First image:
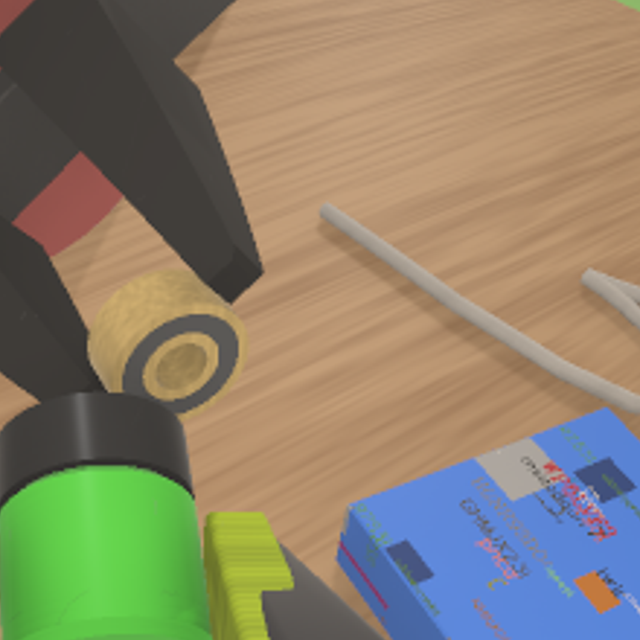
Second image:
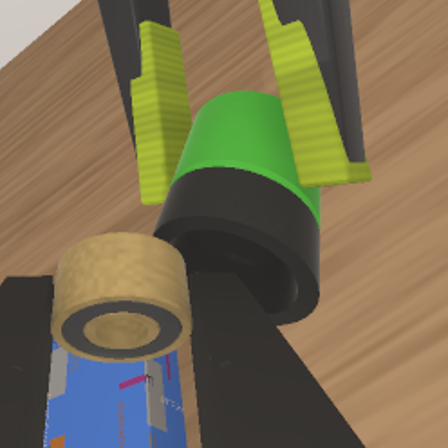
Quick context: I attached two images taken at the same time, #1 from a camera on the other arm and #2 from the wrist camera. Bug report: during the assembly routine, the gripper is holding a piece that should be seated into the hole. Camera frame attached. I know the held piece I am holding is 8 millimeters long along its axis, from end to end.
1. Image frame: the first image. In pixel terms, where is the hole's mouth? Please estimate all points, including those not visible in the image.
(90, 447)

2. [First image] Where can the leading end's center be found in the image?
(181, 367)

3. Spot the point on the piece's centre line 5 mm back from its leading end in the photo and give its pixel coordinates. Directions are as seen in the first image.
(165, 344)

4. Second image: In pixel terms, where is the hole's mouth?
(228, 274)

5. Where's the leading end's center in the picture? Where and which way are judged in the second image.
(121, 270)

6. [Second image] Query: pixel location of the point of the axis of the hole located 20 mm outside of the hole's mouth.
(197, 439)

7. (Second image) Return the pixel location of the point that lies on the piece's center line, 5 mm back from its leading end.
(121, 305)

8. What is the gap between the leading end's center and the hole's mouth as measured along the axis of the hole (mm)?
5.2

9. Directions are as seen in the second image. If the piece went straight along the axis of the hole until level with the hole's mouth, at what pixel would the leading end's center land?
(133, 240)

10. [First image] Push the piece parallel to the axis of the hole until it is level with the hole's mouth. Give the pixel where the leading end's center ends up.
(186, 400)

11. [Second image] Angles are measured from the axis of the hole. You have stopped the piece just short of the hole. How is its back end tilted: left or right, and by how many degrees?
Right, 22°

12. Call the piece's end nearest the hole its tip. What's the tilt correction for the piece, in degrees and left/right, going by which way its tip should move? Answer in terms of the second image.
22° right

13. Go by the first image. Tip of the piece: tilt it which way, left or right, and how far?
18° to the left

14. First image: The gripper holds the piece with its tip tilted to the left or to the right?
The tip is tilted to the right.
